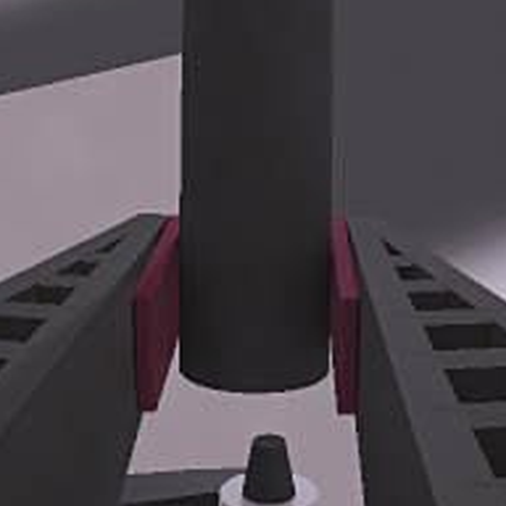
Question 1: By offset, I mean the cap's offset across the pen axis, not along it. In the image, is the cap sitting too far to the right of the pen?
No

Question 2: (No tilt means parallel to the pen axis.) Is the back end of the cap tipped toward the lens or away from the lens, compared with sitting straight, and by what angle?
Away from the lens, 5°

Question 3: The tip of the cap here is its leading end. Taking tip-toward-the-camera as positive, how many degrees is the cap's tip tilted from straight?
5 degrees

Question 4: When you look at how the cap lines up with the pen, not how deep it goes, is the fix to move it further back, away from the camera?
Yes
